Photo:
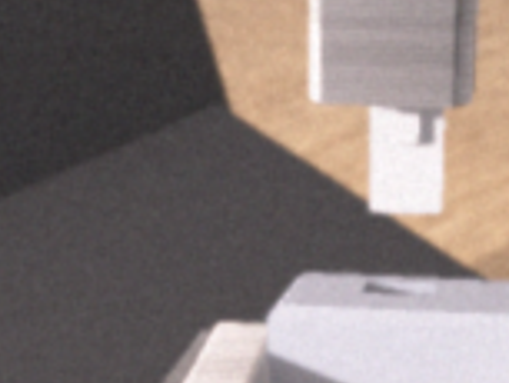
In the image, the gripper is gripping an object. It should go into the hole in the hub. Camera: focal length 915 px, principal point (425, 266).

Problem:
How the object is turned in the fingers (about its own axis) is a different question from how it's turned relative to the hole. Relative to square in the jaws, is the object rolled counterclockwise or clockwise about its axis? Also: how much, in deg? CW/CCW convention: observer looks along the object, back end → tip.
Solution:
6 degrees counterclockwise

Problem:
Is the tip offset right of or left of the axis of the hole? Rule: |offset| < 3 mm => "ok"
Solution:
ok

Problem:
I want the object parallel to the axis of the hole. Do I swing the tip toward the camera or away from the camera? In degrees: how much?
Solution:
0 degrees

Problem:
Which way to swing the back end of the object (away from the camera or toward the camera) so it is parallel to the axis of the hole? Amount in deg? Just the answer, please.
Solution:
0 degrees

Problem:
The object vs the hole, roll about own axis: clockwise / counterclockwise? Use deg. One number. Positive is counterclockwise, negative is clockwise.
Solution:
+6

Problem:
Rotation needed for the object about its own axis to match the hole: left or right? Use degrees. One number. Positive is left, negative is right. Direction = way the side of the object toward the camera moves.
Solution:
+6
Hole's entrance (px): (398, 288)
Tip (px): (405, 208)
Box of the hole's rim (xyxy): [360, 281, 435, 296]
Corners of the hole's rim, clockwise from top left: (366, 281), (435, 284), (432, 296), (360, 293)
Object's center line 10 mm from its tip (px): (407, 132)
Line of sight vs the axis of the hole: 74 degrees
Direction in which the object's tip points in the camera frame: [-0.02, 0.97, 0.26]
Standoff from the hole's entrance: 10.2 mm
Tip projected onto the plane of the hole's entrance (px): (404, 283)
